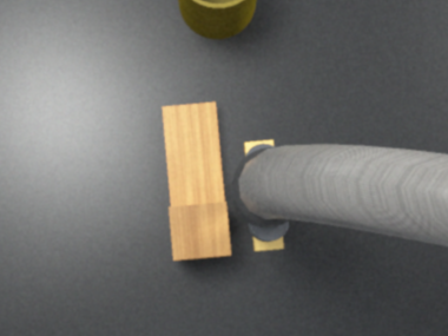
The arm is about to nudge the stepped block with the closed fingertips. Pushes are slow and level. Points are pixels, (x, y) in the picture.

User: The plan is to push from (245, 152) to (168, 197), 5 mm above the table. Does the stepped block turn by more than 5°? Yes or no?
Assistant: Yes
